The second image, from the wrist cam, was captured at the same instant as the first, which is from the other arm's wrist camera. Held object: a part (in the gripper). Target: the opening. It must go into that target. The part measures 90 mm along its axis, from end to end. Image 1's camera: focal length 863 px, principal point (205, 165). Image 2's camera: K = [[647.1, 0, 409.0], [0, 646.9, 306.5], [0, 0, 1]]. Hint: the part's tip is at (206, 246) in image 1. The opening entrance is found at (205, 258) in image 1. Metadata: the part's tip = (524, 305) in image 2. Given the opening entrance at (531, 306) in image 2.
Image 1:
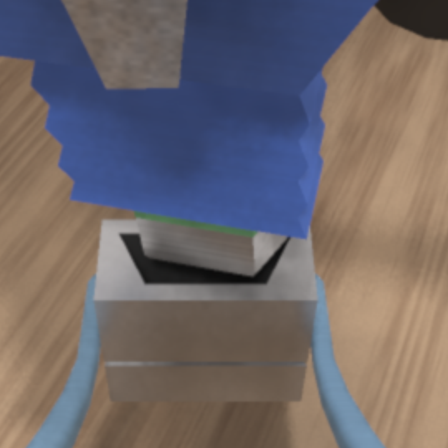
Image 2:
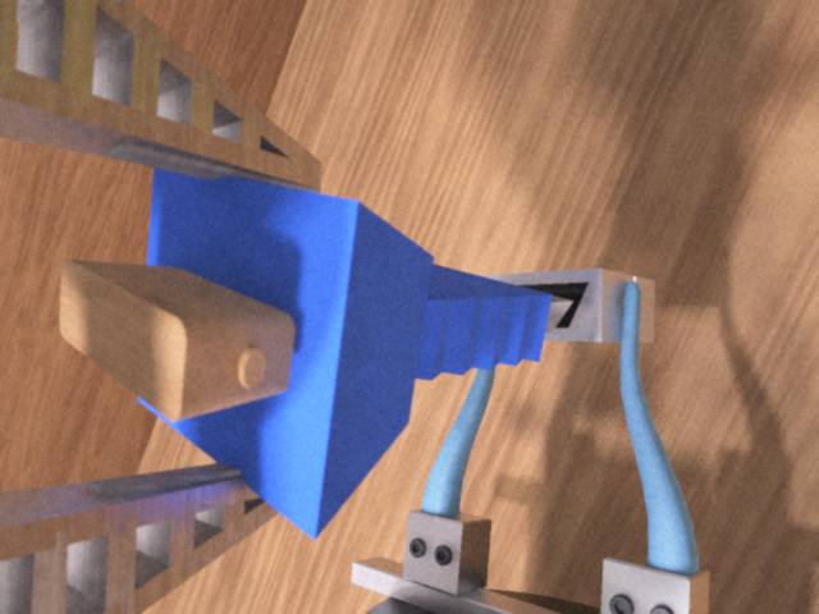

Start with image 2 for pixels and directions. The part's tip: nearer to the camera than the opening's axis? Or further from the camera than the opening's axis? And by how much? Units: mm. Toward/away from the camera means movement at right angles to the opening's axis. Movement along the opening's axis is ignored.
0 mm
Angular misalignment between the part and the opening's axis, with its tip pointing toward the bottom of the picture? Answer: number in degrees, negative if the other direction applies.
-5
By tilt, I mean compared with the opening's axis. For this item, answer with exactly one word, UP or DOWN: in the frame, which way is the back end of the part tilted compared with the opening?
DOWN
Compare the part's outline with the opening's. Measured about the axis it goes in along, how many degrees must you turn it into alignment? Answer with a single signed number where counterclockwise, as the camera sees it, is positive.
+14 degrees
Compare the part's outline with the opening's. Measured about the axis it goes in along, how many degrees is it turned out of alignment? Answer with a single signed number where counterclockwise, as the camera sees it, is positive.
-14 degrees
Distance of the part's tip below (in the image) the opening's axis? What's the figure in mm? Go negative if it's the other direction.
0
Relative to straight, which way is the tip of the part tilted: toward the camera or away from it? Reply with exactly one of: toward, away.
toward
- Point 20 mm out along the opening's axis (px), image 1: (205, 171)
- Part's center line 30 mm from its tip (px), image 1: (188, 116)
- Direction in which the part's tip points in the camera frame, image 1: [0.08, 0.62, 0.78]
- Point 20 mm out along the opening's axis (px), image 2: (482, 301)
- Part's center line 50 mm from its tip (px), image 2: (355, 315)
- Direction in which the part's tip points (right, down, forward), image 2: [0.70, -0.04, 0.71]
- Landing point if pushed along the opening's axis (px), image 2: (531, 306)
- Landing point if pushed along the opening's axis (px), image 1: (206, 258)
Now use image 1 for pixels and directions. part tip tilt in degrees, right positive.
4
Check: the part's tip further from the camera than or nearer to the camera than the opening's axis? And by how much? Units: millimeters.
0 mm
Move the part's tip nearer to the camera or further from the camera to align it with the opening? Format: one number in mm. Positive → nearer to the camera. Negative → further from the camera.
0
